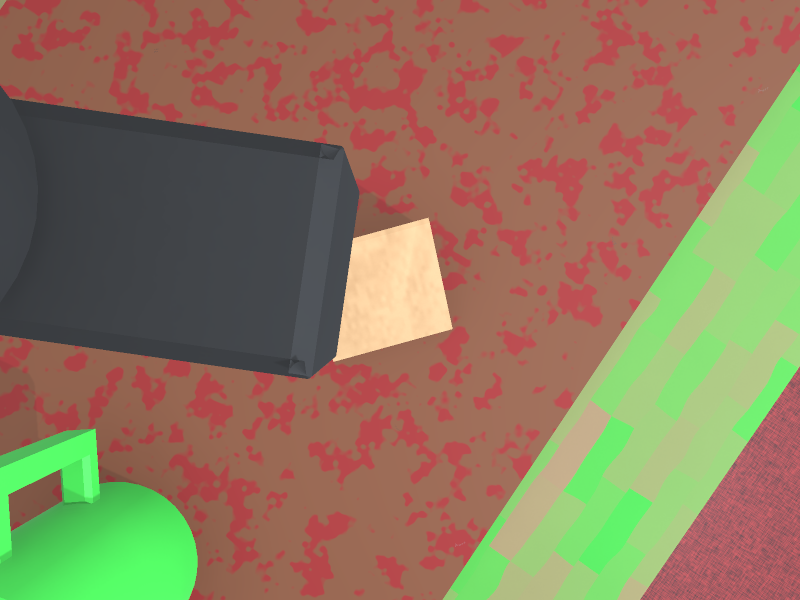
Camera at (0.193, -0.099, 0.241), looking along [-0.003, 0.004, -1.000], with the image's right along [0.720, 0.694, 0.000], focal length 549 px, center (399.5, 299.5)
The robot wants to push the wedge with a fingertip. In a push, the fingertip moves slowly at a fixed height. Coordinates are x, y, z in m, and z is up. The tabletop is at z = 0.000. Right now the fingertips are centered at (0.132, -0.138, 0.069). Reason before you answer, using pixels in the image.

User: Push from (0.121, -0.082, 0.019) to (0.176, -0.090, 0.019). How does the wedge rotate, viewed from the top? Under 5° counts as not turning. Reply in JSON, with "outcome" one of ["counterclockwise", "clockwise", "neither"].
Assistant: Center of mass: (374, 280)
Path: (301, 149) to (384, 257)
Looking along the push, its line passes 0.009 m left of the center of mass.
Pushing on the left turns it clockwise.
Answer: {"outcome": "clockwise"}
